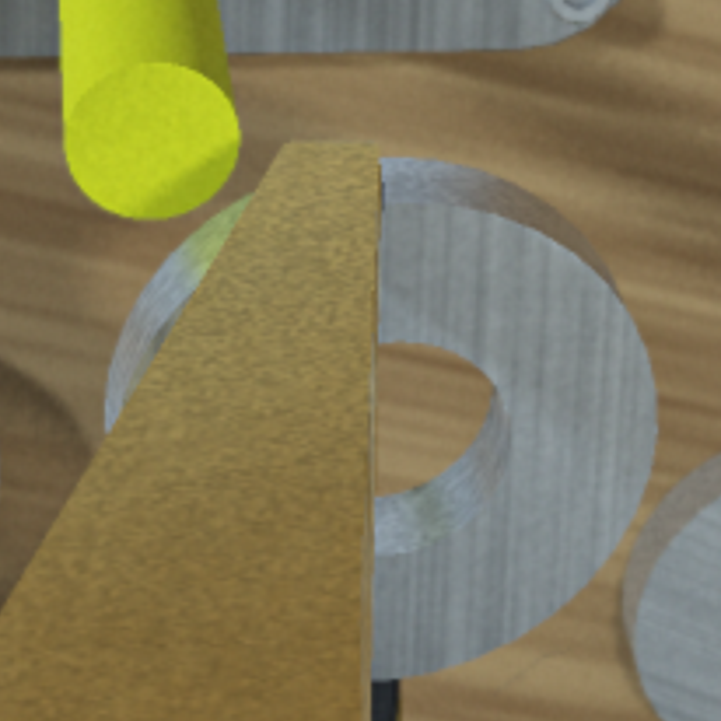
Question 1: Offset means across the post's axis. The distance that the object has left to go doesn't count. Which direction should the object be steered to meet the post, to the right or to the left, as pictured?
It should be steered to the left.
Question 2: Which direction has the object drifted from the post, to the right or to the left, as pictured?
It has drifted to the right.
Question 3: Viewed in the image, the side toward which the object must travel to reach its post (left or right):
Left
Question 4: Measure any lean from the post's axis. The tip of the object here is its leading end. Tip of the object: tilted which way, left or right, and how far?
1.9° to the left
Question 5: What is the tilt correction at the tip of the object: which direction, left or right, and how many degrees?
Right, 1.9°
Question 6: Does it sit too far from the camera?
Yes.
